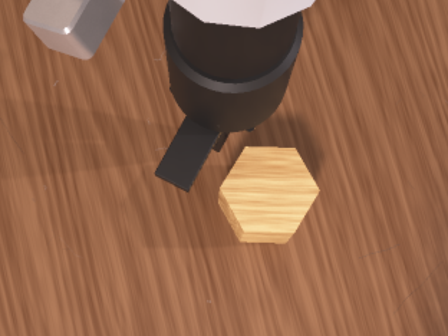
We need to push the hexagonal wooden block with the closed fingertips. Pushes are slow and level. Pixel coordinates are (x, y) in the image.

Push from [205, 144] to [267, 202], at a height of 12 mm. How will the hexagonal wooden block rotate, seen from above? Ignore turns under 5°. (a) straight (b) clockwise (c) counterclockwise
a
